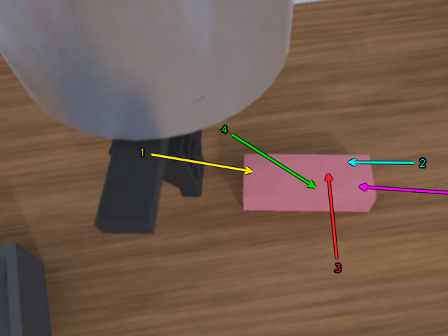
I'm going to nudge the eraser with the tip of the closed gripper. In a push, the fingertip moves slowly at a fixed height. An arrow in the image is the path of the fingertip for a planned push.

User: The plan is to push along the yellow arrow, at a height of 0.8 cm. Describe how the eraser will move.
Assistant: It slides along with almost no turn.
